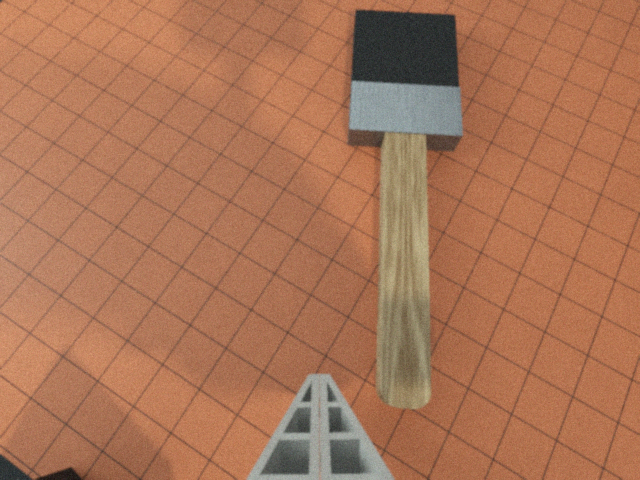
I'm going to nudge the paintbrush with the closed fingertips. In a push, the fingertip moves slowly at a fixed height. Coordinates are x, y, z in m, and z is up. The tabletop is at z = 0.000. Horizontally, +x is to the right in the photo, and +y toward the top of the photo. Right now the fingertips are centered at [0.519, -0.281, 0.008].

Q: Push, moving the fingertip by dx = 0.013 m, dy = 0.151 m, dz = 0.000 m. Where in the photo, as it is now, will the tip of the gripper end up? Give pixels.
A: [347, 60]

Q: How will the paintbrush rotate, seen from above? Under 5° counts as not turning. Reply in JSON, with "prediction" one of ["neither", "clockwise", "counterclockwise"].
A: {"prediction": "neither"}

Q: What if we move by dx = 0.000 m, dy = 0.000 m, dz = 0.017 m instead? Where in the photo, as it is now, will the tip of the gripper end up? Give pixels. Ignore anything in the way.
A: [319, 392]
